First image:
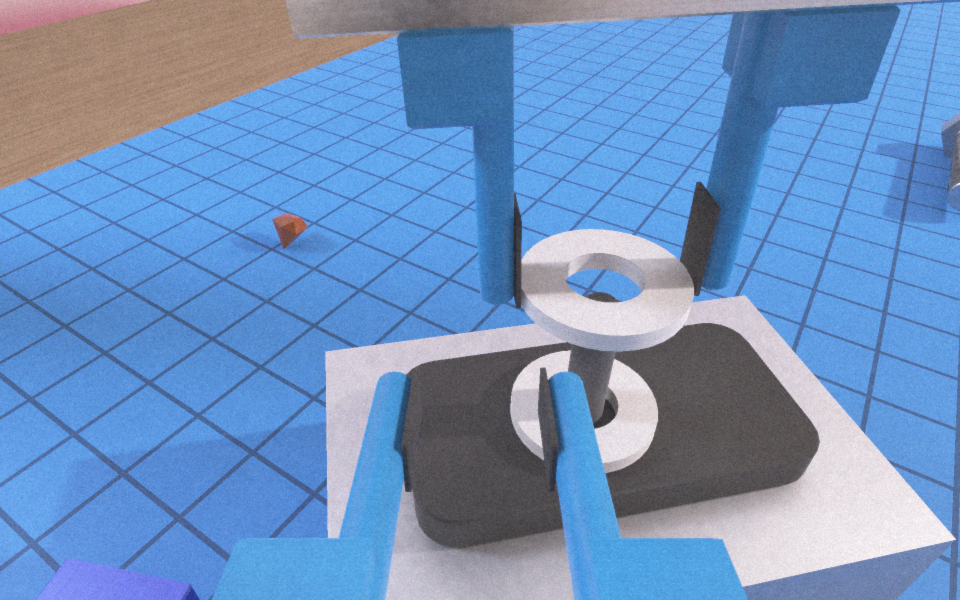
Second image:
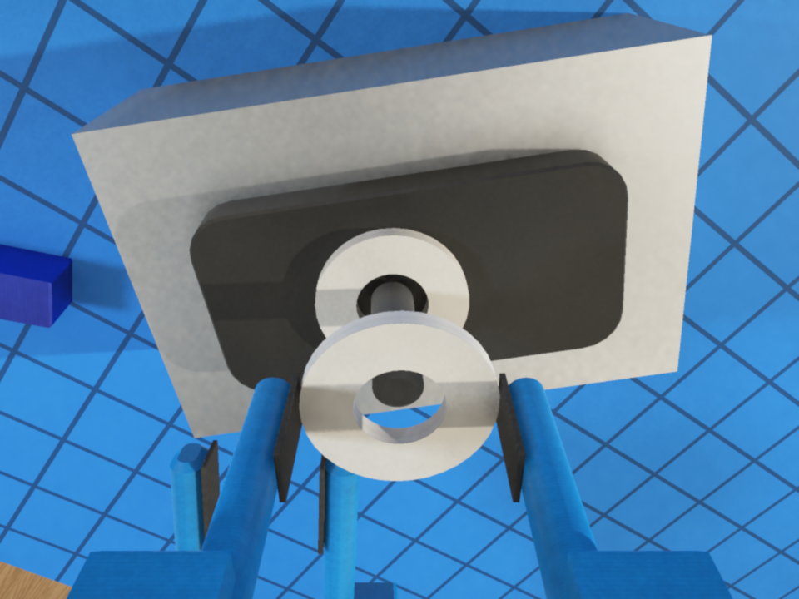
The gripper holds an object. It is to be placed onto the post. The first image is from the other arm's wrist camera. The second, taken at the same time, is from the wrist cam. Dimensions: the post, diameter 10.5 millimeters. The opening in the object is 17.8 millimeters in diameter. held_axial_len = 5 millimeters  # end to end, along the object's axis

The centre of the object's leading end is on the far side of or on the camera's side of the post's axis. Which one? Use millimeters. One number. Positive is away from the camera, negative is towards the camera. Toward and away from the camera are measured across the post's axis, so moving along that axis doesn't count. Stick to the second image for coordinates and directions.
-1
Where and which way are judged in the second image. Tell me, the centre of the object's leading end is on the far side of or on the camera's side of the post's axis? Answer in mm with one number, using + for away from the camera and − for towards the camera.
-1
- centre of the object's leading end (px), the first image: (602, 292)
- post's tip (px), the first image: (601, 301)
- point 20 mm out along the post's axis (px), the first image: (615, 226)
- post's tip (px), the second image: (398, 392)
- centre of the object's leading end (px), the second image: (399, 393)
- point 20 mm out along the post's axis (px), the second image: (403, 465)
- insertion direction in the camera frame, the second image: [-0.04, -0.50, 0.87]
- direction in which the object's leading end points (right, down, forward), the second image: [-0.04, -0.50, 0.87]
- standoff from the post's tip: 2 mm
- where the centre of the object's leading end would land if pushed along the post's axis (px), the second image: (398, 387)
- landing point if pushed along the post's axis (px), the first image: (600, 298)
